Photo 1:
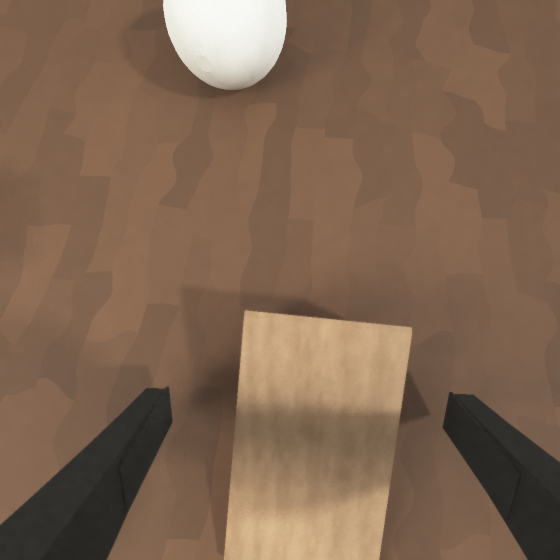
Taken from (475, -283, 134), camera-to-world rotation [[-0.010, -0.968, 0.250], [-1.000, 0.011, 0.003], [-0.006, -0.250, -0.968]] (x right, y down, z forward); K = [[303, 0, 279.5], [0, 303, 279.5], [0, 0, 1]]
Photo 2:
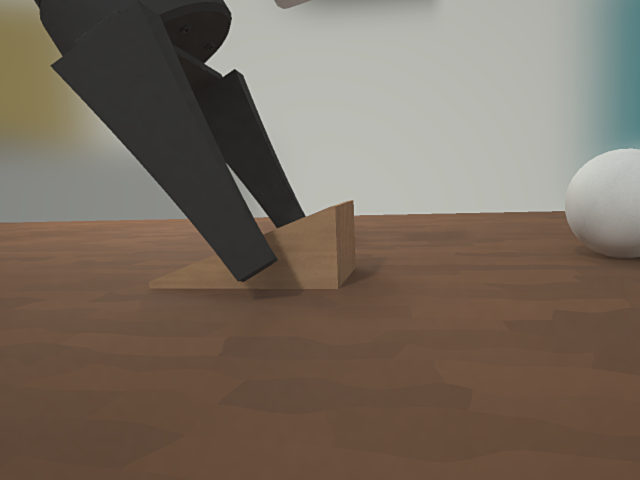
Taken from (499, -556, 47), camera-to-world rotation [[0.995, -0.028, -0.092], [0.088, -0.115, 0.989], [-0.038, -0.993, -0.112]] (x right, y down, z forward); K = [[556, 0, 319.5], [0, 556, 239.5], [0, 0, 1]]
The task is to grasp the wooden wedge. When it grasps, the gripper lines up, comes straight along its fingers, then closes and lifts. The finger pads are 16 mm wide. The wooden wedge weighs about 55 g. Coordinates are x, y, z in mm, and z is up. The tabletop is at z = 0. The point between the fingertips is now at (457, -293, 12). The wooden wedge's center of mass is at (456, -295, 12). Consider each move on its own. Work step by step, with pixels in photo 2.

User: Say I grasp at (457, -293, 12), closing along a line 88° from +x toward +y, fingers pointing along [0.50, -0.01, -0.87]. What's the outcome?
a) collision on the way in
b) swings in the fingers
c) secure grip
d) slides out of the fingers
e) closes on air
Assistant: Open fingertips: (261, 270) and (300, 240)
Their height above the table: 12 mm
Way in: clear.
The fingers overlap it by 14 mm from their tips.
Width at the pads: 55 mm
Once gripped, the pads press on it about 5° from head-on.
Weight: about 55 g
Center of mass: (282, 252)
The pads can hold that.
Answer: c

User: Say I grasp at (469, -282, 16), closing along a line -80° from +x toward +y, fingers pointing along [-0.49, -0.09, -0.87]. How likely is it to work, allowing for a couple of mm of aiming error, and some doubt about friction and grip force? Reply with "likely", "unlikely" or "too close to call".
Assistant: Open fingertips: (305, 231) and (322, 255)
Their height above the table: 16 mm
Way in: clear.
The fingers overlap it by 27 mm from their tips.
Width at the pads: 57 mm
Once gripped, the pads press on it head-on.
Weight: about 55 g
Center of mass: (282, 252)
The pads can hold that.
Answer: likely

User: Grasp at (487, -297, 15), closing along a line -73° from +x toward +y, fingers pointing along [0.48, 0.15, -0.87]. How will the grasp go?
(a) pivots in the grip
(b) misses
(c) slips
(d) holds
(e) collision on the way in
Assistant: Open fingertips: (323, 235) and (381, 261)
Their height above the table: 15 mm
Way in: clear.
The fingers overlap it by 25 mm from their tips.
Width at the pads: 61 mm
Once gripped, the pads press on it about 10° from head-on.
Weight: about 55 g
Center of mass: (282, 252)
The pads can hold that.
Answer: d

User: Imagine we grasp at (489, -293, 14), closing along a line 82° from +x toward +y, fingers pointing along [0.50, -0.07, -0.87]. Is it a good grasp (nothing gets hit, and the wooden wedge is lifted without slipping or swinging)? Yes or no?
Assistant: Open fingertips: (327, 263) and (365, 234)
Their height above the table: 14 mm
Way in: clear.
The fingers overlap it by 22 mm from their tips.
Width at the pads: 55 mm
Once gripped, the pads press on it head-on.
Weight: about 55 g
Center of mass: (282, 252)
The pads can hold that.
Answer: Yes

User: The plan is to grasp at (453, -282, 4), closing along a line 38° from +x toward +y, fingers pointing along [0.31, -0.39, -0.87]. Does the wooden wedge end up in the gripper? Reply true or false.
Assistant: Open fingertips: (181, 277) and (362, 253)
Their height above the table: 4 mm
Way in: a finger hits the wooden wedge at (173, 272).
Answer: false

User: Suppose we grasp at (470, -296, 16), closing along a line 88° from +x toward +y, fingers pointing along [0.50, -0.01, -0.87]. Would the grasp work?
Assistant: Open fingertips: (294, 259) and (323, 232)
Their height above the table: 16 mm
Way in: clear.
The fingers overlap it by 14 mm from their tips.
Width at the pads: 55 mm
Once gripped, the pads press on it about 5° from head-on.
Weight: about 55 g
Center of mass: (282, 252)
The pads can hold that.
Answer: Yes
